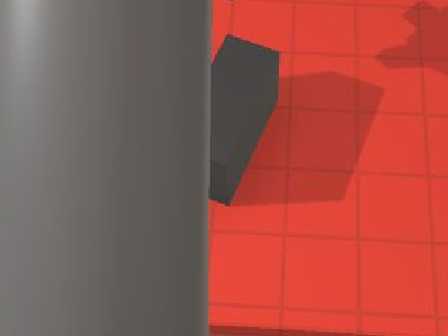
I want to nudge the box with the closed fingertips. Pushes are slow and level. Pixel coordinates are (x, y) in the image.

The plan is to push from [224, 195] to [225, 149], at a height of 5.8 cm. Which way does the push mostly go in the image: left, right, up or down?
up

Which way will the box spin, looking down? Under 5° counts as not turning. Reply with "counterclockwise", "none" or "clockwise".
none
